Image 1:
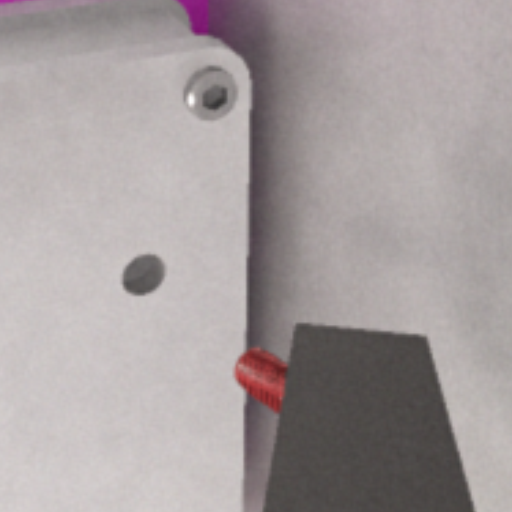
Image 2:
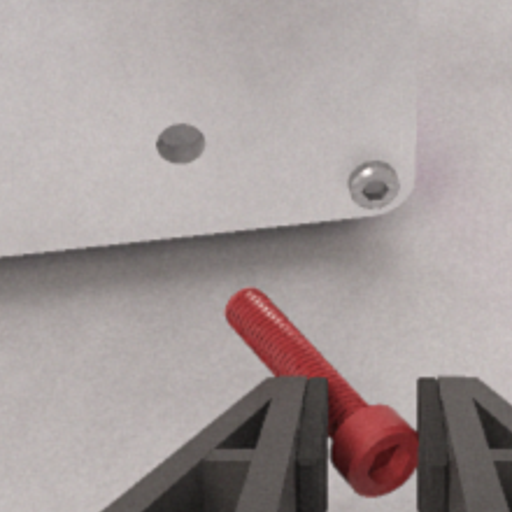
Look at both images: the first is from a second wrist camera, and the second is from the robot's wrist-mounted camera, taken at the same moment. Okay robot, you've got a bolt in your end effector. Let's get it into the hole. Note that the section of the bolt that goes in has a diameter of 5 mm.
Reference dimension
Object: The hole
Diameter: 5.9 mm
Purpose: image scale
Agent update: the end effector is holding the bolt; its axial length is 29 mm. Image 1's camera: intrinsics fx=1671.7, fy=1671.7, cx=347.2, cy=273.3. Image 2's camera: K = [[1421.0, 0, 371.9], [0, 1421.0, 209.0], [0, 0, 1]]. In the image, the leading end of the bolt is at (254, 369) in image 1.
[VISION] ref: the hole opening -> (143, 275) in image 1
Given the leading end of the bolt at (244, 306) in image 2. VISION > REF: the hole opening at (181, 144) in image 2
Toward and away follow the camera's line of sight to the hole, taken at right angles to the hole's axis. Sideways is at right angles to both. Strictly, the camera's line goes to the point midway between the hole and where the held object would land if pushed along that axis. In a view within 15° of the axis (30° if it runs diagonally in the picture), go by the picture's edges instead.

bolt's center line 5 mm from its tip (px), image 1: (269, 379)
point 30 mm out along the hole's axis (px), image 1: (247, 404)
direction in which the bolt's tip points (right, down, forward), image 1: [-0.36, -0.16, 0.92]
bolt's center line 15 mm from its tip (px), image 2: (312, 381)
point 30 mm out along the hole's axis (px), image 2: (199, 305)
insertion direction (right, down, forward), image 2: [-0.17, -0.60, 0.78]
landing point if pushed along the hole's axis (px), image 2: (219, 144)
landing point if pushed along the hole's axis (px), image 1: (148, 241)

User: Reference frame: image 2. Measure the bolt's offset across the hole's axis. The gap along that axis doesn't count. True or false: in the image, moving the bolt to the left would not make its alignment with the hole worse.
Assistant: True

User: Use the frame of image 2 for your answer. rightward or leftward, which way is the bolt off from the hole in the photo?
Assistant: rightward

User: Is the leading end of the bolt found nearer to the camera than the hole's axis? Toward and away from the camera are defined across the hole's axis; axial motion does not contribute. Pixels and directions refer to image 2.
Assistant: no

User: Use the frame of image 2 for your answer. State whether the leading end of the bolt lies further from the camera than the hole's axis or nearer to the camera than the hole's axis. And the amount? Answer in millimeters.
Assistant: 0.8 mm further

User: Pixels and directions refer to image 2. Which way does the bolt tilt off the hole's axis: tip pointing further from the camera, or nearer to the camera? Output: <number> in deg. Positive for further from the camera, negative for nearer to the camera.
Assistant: +6

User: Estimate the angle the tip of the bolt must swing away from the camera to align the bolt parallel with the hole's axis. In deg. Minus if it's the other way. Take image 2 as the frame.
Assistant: -6

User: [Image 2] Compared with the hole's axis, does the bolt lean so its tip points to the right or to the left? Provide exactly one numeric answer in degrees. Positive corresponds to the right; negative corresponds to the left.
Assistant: -21

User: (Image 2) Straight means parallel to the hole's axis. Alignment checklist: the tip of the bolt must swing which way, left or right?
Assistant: right
